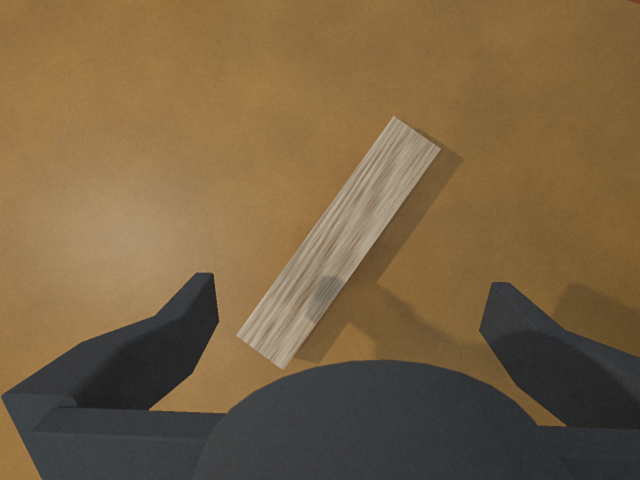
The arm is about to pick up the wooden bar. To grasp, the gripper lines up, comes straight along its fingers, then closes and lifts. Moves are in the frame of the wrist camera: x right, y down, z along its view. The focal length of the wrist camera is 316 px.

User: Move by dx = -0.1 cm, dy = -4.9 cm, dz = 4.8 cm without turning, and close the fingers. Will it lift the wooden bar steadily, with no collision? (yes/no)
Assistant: no

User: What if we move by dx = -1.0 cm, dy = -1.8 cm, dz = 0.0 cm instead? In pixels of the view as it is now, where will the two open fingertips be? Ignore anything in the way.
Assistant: [188, 249] and [456, 257]

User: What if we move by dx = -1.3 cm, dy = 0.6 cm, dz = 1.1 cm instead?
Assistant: [193, 309] and [437, 318]

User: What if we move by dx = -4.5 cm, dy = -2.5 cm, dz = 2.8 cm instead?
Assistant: [138, 231] and [352, 238]

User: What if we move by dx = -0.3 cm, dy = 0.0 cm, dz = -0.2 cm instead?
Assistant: [206, 299] and [479, 308]

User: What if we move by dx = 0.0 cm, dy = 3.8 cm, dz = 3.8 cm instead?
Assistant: [242, 362] and [444, 369]

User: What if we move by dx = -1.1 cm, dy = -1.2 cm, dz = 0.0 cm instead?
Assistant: [186, 265] and [454, 274]

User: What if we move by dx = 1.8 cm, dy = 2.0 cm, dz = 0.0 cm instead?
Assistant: [266, 352] and [535, 362]
